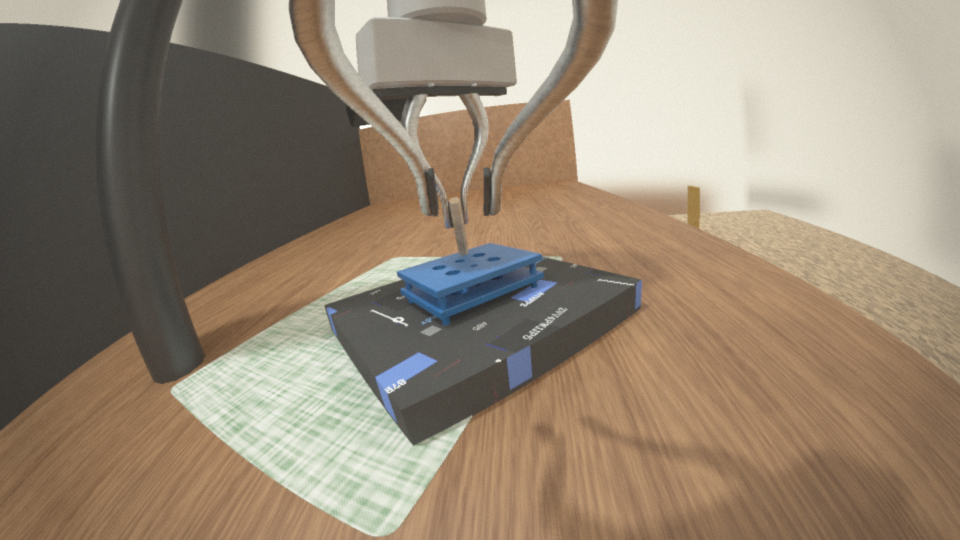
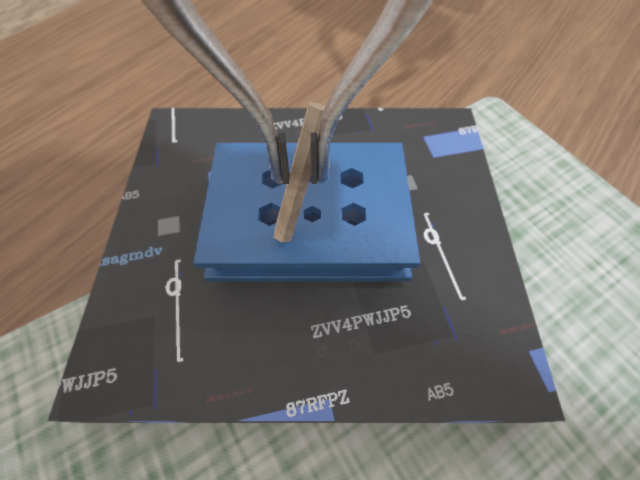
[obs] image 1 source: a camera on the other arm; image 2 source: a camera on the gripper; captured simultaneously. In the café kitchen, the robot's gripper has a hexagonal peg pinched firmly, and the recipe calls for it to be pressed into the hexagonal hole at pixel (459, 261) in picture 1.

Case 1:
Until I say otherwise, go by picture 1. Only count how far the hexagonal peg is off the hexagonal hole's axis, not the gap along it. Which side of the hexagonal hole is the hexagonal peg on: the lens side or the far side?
the far side
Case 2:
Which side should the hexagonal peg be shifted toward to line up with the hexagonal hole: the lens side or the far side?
the lens side
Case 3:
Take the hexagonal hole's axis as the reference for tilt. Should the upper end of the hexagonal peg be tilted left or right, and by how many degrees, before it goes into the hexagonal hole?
Right, 2 degrees
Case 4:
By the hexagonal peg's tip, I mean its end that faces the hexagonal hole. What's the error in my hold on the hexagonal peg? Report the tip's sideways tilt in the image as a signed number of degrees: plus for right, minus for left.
2°
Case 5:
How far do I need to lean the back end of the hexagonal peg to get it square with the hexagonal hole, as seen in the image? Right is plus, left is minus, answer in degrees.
2°
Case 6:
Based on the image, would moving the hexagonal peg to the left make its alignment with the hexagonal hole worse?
No
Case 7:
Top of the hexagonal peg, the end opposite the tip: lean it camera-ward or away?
Away
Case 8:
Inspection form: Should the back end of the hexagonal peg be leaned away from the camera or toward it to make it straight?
The back end should be leaned 31° away from the camera.
